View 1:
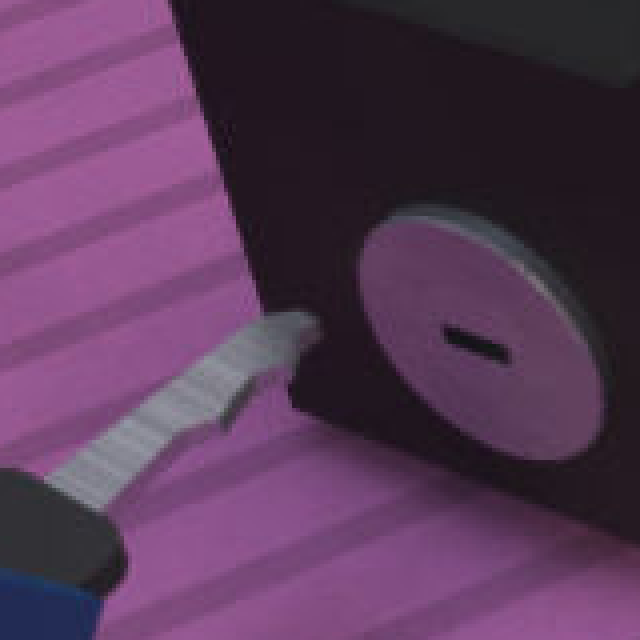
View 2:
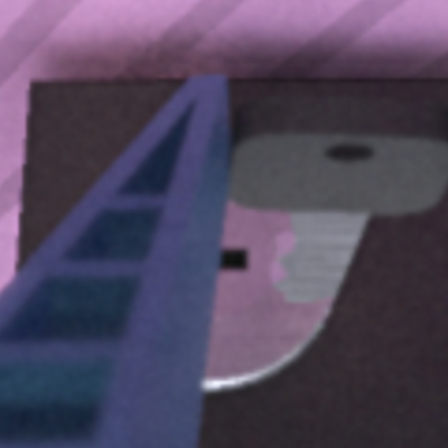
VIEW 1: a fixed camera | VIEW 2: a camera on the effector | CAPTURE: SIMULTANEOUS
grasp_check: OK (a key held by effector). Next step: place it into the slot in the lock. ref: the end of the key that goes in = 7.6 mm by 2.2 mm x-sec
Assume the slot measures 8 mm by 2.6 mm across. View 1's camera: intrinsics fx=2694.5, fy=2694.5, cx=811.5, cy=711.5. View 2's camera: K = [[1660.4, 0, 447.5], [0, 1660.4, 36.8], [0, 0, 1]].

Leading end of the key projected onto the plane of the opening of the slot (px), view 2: (295, 324)
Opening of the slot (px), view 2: (212, 259)

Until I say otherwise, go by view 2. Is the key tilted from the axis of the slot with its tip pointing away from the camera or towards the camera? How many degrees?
Away, 2°

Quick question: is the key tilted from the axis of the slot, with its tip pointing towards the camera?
No
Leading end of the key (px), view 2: (296, 292)
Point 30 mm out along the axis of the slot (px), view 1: (276, 546)

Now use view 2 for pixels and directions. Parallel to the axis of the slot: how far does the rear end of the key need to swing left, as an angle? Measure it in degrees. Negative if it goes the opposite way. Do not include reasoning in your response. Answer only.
+5

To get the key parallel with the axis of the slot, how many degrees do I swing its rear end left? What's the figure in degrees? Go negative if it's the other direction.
+5
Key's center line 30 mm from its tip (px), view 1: (67, 512)
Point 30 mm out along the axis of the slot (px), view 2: (199, 154)
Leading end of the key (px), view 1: (311, 323)
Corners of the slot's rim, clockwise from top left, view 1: (440, 321), (508, 346), (512, 367), (445, 342)
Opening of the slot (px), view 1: (476, 344)

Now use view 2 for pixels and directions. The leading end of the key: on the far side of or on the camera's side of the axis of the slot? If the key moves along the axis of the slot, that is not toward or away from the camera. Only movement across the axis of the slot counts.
Camera's side
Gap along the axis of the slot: 11.0 mm
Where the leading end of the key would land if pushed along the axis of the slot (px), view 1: (384, 254)

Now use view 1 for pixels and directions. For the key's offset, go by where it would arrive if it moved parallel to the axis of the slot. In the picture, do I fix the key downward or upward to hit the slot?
Fix it downward in the picture.

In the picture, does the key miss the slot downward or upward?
It misses upward in the picture.

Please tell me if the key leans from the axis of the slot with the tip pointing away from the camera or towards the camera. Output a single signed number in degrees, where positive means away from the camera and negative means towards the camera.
-2

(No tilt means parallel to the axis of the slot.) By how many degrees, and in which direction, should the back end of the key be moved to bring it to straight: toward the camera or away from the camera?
2°, toward the camera
